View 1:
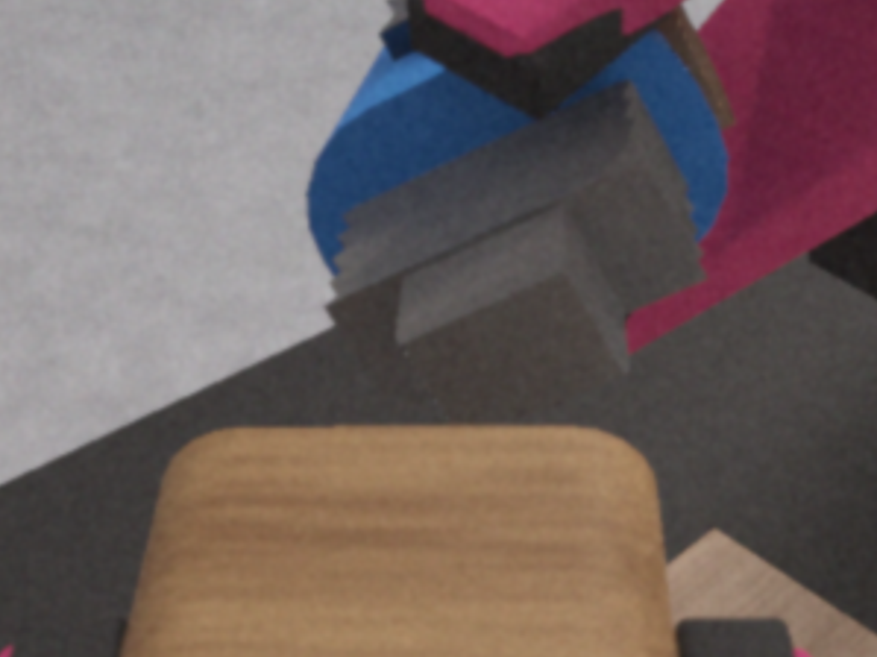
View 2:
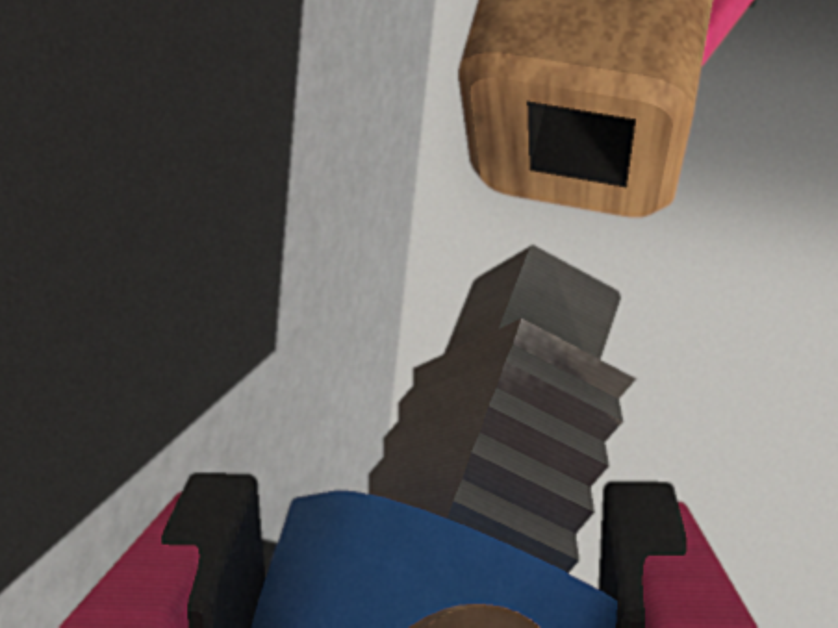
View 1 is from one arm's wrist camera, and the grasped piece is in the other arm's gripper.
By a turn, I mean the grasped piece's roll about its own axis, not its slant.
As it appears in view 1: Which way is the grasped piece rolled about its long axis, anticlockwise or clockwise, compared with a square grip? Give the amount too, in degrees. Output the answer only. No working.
Anticlockwise, 25°
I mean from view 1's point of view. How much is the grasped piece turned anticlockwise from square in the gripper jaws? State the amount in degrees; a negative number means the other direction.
25
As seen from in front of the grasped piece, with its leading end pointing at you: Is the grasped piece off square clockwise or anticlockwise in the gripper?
Anticlockwise
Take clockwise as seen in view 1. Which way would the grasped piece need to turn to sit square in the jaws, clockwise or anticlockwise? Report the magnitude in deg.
Clockwise, 25°
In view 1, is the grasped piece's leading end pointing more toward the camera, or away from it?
Toward
